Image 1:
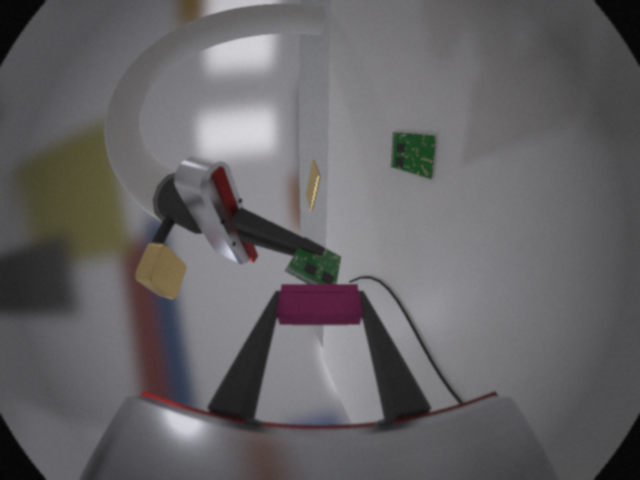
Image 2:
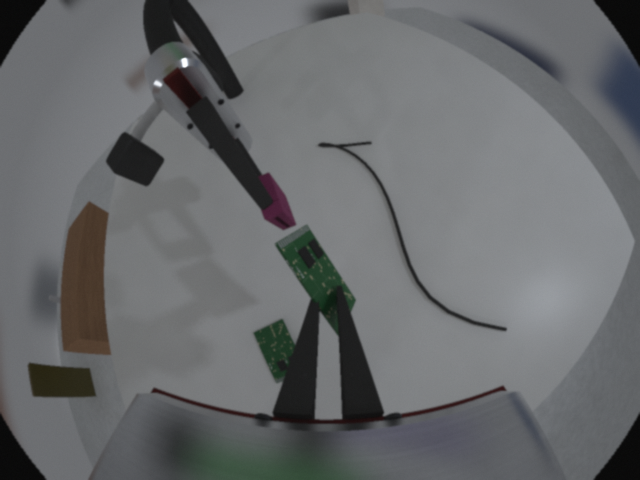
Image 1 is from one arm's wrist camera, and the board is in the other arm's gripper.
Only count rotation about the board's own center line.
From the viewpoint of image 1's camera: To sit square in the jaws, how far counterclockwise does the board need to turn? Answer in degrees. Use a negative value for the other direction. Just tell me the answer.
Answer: +23

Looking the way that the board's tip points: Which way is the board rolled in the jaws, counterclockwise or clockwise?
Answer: counterclockwise

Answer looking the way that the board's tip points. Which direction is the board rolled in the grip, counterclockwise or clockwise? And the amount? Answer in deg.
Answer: counterclockwise, 23°
